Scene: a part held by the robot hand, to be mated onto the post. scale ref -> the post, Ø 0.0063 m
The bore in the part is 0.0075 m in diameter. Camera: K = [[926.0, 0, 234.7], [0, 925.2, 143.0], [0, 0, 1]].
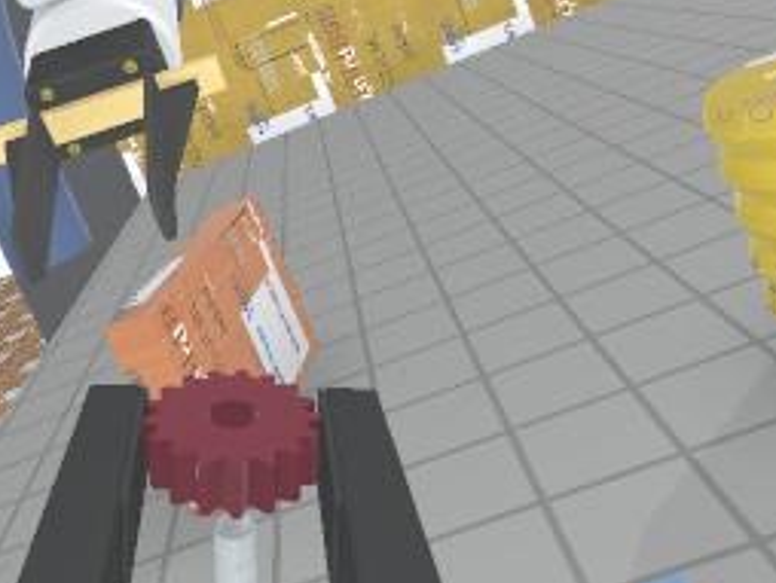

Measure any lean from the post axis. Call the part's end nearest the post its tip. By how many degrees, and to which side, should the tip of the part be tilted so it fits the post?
3° to the right
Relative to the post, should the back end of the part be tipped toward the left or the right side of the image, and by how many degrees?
Toward the left side, 3 degrees
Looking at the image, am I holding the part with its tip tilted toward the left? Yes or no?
Yes
